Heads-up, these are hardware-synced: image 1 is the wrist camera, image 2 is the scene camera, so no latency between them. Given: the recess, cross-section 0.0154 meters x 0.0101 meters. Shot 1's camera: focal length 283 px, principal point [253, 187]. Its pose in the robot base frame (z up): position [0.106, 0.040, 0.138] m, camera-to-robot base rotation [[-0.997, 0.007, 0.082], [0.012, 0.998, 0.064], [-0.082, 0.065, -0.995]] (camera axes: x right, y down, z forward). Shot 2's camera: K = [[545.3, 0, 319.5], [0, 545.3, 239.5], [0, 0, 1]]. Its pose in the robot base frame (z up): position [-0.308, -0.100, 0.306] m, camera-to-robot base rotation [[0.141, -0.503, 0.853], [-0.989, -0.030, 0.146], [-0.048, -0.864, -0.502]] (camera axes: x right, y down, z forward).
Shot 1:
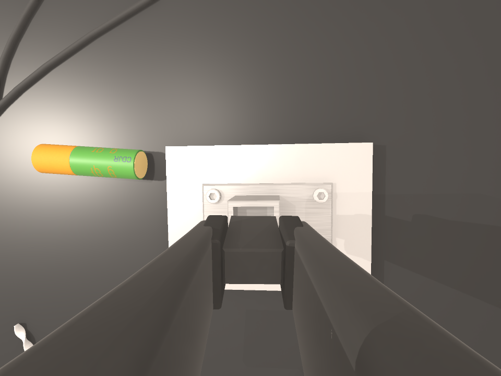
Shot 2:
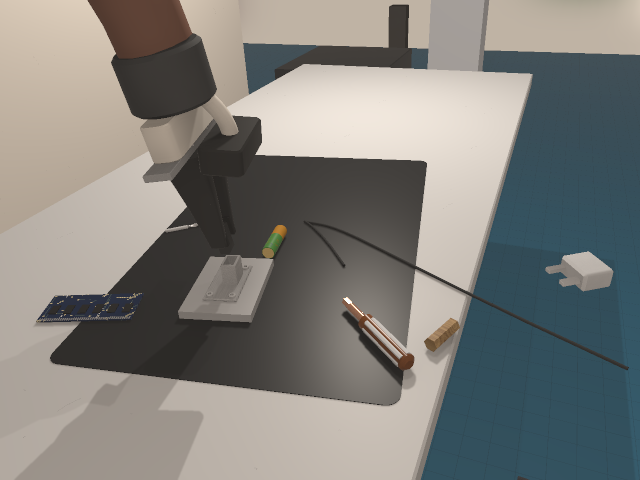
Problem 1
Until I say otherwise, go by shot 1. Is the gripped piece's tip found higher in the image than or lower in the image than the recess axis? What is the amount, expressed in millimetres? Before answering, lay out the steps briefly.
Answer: Tip at [253, 228], recess at [253, 219]
Gap along the axis ≈ 12.2 mm
Pushed straight in, it lands at [256, 221]
Its miss has a component of 1.9 px toward the bottom of the picture
Scale that way ≈ 2.63 px/mm
Offset = 1.9 / 2.63 = 0.7 mm
Final answer: 0.7 mm lower

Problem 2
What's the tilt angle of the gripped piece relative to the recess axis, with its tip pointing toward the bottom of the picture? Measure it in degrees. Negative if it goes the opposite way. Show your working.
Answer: Tip at [253, 228]
20 mm back along its center line: [253, 254]
If it were straight, that would be at [247, 244]
The difference has a component of 10.2 px toward the bottom of the picture
At about 3.72 px/mm, that's 10.2 / 3.72 = 2.7 mm
Its back end leans asin(2.7 / 20) = 8° that way, so its tip points toward the top of the picture
Final answer: -8

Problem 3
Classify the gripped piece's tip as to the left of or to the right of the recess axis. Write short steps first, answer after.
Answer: Tip at [253, 228], recess at [253, 219]
Gap along the axis ≈ 12.2 mm
Pushed straight in, it lands at [256, 221]
Its miss has a component of 2.5 px right
Scale that way ≈ 2.64 px/mm
Offset = 2.5 / 2.64 = 0.9 mm
Final answer: Right

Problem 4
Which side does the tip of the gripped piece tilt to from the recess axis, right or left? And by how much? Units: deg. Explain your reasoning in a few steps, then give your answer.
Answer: Tip at [253, 228]
20 mm back along its center line: [253, 254]
If it were straight, that would be at [247, 244]
The difference has a component of 6.0 px right
At about 3.77 px/mm, that's 6.0 / 3.77 = 1.6 mm
Its back end leans asin(1.6 / 20) = 5° that way, so its tip points left
Final answer: 5° left

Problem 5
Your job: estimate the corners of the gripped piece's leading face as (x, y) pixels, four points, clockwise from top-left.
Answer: [233, 216], [273, 217], [273, 240], [233, 240]

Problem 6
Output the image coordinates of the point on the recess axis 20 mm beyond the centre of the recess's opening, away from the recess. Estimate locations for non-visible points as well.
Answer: [248, 231]

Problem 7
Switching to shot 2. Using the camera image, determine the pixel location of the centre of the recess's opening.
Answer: [230, 260]

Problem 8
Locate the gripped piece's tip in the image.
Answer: [227, 249]

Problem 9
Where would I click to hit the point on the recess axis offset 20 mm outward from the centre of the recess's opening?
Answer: [227, 242]

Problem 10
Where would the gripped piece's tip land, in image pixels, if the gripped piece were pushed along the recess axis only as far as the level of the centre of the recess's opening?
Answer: [229, 260]
